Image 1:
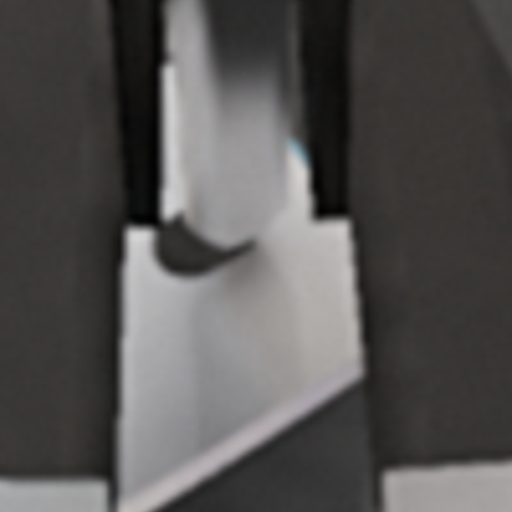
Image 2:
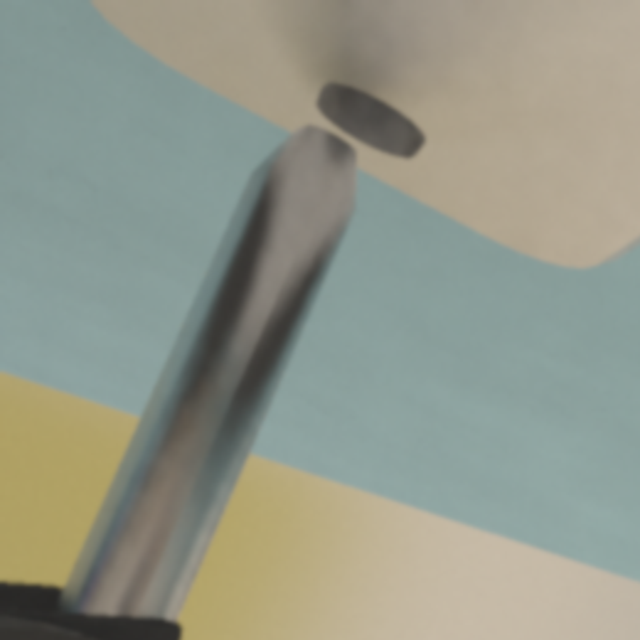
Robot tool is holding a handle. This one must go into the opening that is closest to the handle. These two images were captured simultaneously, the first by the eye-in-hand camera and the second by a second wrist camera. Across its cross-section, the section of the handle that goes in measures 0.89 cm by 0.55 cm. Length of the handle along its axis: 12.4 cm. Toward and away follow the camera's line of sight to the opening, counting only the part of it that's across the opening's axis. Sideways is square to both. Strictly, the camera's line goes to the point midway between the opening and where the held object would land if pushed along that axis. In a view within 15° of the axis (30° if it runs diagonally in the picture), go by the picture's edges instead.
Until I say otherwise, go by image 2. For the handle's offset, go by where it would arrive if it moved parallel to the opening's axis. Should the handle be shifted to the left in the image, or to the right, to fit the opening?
It should be shifted to the right.
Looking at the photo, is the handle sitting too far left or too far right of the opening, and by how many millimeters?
Too far left, 1.9 mm
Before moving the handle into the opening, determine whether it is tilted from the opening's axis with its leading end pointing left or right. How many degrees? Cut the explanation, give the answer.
0°
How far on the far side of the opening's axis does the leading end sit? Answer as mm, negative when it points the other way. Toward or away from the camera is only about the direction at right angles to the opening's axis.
+2.0
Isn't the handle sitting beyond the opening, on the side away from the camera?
Yes
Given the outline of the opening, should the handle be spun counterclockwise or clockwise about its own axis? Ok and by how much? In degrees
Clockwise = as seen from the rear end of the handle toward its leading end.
Counterclockwise, 12°
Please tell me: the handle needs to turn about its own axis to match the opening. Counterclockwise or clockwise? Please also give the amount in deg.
Counterclockwise, 12°
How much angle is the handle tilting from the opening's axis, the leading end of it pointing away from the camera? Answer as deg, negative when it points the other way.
0
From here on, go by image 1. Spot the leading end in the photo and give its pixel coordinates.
(237, 226)
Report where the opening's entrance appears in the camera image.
(205, 235)
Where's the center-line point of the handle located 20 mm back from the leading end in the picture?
(233, 100)
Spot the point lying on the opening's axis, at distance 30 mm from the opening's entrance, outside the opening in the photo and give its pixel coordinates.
(191, 40)
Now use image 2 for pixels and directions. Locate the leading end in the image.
(325, 142)
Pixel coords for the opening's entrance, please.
(371, 122)
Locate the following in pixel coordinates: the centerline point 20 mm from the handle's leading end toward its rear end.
(211, 398)
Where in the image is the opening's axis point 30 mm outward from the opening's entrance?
(199, 512)
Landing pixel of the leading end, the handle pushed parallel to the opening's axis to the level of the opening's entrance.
(337, 114)
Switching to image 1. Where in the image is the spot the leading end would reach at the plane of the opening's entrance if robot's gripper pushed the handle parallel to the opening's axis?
(237, 238)
